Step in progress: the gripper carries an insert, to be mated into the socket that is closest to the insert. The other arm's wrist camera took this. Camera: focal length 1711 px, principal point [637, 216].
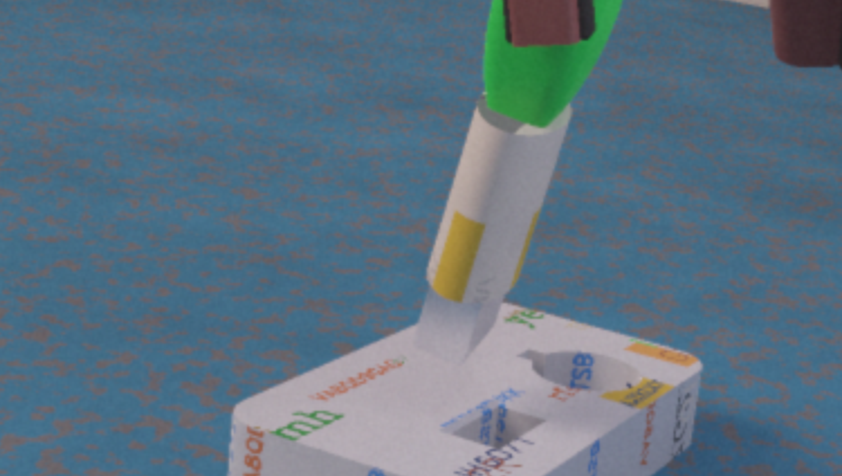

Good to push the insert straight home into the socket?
Not yet. Tilt the insert's upper end 10° to the left and 9° further from the camera, pivoting on its leading end. Roll it 13° clockwise, as seen from its upper end. Shift the insert 8.8 mm to the right and 5.6 mm nearer to the camera. Then push it straight in.
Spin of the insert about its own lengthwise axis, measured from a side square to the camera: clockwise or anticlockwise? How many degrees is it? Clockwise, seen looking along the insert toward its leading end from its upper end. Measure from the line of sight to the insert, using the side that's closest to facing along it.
clockwise, 11°
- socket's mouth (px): [498, 422]
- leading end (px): [453, 337]
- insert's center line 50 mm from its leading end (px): [541, 57]
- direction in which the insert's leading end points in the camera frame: [-0.31, 0.88, 0.37]
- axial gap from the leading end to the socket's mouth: 11.8 mm
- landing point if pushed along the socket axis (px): [446, 404]
